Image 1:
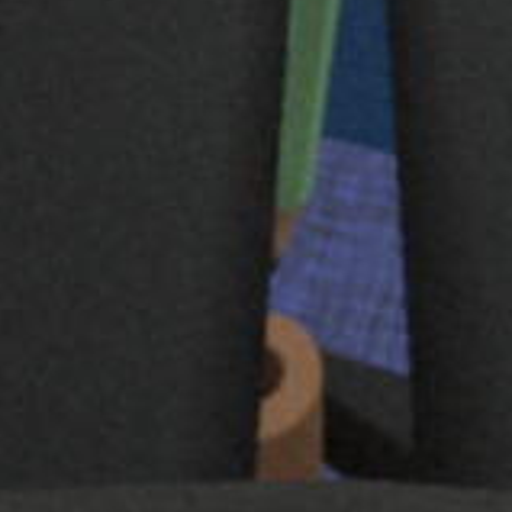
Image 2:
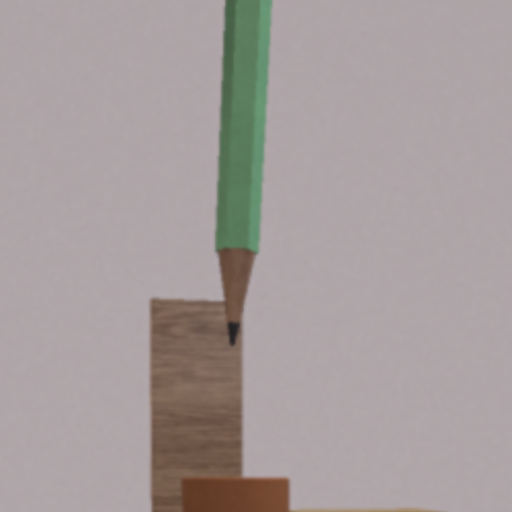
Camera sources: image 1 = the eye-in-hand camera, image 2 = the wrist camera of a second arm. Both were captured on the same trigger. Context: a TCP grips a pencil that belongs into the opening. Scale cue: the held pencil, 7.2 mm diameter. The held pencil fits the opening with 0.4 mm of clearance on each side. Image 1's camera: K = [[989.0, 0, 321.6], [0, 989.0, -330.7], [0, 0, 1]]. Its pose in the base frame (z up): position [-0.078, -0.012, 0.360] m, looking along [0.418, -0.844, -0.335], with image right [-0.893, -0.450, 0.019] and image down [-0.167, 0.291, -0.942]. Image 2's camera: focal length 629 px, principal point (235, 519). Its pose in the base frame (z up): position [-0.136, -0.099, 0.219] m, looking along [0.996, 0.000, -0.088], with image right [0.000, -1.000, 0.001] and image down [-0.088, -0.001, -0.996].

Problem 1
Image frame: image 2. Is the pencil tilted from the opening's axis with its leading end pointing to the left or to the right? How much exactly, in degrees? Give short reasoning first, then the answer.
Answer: Leading end at (232, 345)
30 mm back along its center line: (241, 149)
If it were straight, that would be at (232, 158)
The difference has a component of 9.1 px to the right
At about 6.25 px/mm, that's 9.1 / 6.25 = 1.5 mm
Its rear end leans asin(1.5 / 30) = 3° that way, so its leading end points to the left
=> left, 3 degrees

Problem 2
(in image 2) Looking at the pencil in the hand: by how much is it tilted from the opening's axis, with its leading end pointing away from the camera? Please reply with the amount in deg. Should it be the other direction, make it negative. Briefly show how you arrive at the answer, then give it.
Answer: Leading end at (232, 345)
30 mm back along its center line: (241, 149)
If it were straight, that would be at (232, 158)
The difference has a component of 10.1 px nearer to the camera
At about 3.2 px/mm, that's 10.1 / 3.2 = 3.2 mm
Its rear end leans asin(3.2 / 30) = 6° that way, so its leading end points further from the camera
=> 6

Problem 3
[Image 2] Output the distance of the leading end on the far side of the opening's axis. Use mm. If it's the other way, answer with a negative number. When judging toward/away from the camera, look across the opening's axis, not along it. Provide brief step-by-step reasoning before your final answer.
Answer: Image 2: leading end at (232, 345), opening at (235, 477)
Image 1: leading end at (273, 271), opening at (256, 371)
Let g be the gap along the axis, d the offset away from image 2's camera, and s the offset to the right in image 2
s ≈ -0.5 mm
In image 2 it looks 21.7 mm out along the axis: 1.0 g = 21.7
In image 1 it looks 2.7 mm across the axis (right is positive): -0.85 d + 0.53 s = 2.7
Solving: g = 21.7 mm, d = -3.5 mm
=> -3.5
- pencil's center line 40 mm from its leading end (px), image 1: (305, 29)
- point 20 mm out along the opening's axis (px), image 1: (253, 267)
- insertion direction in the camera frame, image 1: [0.00, 0.95, 0.33]
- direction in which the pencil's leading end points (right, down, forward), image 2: [-0.05, 0.98, 0.17]
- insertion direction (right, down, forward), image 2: [0.00, 1.00, 0.07]
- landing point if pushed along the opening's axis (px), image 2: (232, 477)
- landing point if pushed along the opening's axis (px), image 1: (276, 385)

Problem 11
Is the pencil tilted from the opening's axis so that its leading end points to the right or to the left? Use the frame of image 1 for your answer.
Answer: left

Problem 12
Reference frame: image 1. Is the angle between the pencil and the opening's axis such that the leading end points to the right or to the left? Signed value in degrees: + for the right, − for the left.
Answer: -7
